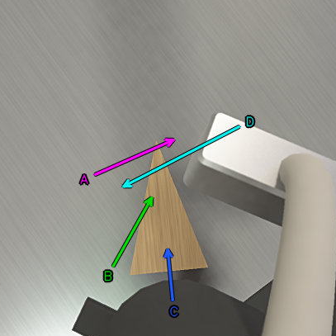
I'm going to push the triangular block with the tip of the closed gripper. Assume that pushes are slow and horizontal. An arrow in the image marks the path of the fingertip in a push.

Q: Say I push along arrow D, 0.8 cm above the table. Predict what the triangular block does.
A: It slides, and turns counterclockwise by about 40° (seen from above).
